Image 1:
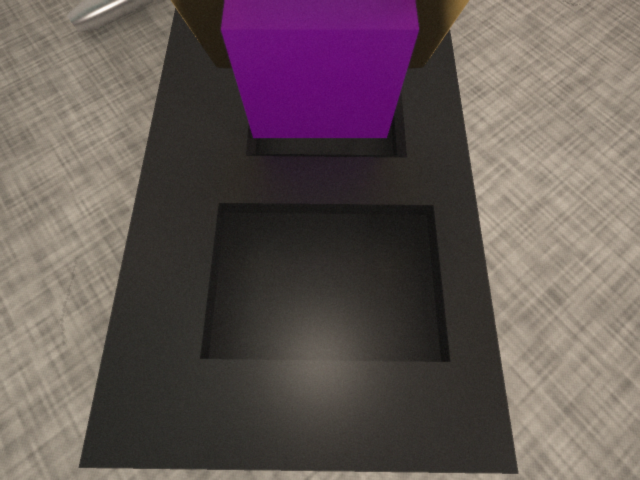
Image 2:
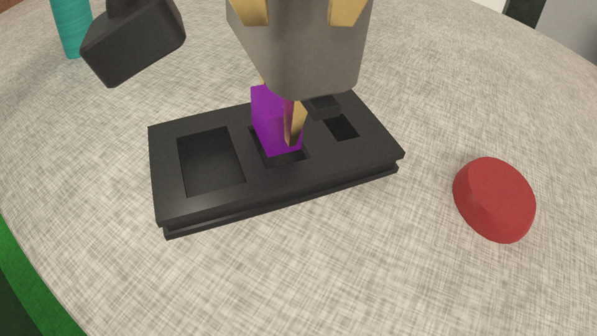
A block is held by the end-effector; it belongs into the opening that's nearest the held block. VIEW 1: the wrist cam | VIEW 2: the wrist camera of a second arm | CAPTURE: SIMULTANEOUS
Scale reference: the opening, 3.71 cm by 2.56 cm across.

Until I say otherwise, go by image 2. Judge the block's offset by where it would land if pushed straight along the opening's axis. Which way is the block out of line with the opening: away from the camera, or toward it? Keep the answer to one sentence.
It is out of line away from the camera.
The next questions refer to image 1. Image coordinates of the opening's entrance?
[326, 109]
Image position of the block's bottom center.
[319, 102]
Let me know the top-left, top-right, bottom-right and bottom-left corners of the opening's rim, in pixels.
[260, 71], [392, 72], [398, 150], [254, 149]
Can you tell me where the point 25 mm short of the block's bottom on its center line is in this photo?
[319, 9]
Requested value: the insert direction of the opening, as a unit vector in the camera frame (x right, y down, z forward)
[0.00, 0.33, 0.94]
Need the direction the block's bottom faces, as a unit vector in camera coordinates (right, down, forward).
[0.00, 0.33, 0.94]
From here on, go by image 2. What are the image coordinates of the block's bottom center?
[275, 135]
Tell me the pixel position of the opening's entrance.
[277, 141]
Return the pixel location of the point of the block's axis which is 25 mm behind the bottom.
[275, 104]
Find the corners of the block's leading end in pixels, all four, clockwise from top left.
[251, 123], [282, 116], [301, 149], [268, 157]
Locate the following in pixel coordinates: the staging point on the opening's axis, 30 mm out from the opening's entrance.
[278, 104]
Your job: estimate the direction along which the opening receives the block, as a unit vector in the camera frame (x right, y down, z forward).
[-0.06, 0.66, 0.75]
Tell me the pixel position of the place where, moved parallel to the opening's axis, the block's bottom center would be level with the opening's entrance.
[275, 139]
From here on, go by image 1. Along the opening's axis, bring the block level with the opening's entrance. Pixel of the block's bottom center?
[319, 112]
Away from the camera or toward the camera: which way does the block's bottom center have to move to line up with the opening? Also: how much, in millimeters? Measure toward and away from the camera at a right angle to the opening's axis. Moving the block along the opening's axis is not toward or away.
away, 1.1 mm
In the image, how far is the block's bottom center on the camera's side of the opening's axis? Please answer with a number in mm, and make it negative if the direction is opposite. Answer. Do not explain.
1.1
